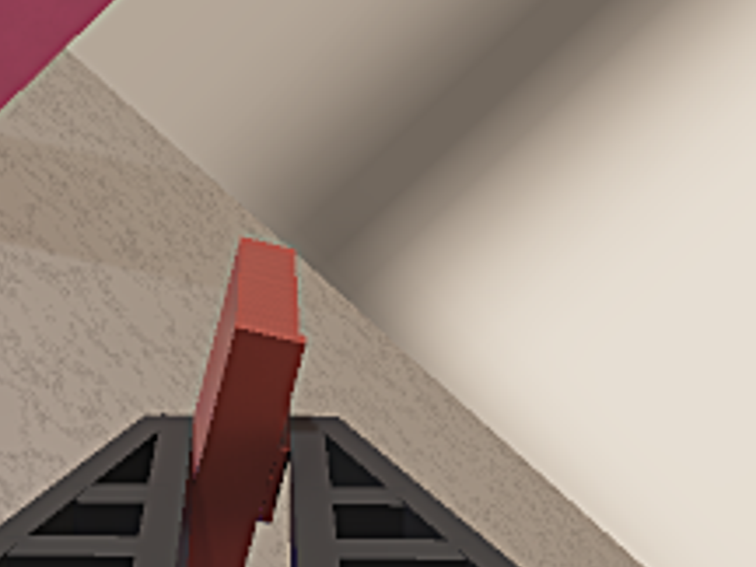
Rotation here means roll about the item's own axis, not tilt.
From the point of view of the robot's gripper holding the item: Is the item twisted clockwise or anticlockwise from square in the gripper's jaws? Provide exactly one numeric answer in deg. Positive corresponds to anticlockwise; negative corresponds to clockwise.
-13
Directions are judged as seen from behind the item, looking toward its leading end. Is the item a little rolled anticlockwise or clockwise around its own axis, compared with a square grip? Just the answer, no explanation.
Clockwise
